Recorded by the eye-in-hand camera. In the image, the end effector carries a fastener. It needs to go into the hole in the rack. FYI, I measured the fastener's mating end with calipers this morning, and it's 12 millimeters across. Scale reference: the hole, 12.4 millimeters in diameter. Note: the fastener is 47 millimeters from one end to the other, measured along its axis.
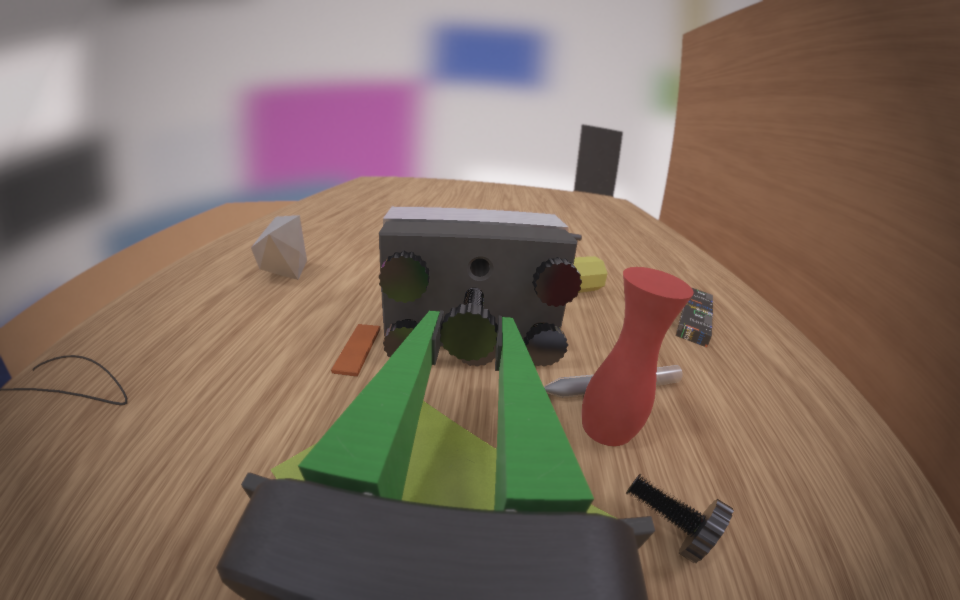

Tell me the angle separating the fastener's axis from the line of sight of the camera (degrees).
26 deg

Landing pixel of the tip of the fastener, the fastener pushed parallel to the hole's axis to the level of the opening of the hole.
[473, 288]

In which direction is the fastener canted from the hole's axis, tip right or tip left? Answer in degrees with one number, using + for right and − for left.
7

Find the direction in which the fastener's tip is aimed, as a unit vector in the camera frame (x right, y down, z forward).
[0.06, -0.46, 0.89]

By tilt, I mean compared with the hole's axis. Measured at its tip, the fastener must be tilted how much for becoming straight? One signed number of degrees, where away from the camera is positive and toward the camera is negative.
-2°

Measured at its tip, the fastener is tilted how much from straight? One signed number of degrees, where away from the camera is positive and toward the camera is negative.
+2°

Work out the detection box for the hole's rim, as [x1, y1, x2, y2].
[470, 259, 490, 278]

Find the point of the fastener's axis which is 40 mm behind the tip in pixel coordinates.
[469, 330]

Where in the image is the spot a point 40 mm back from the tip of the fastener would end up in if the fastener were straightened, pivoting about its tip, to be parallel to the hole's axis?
[479, 331]

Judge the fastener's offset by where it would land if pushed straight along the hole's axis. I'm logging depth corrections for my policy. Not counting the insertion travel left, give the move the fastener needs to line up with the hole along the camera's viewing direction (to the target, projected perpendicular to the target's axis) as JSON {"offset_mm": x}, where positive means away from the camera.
{"offset_mm": -12}

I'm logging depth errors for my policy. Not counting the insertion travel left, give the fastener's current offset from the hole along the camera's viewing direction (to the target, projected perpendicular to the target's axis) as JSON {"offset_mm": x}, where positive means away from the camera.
{"offset_mm": 12}

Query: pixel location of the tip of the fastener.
[474, 295]

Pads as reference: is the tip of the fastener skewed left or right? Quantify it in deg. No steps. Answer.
0 deg

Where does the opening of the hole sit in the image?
[480, 268]
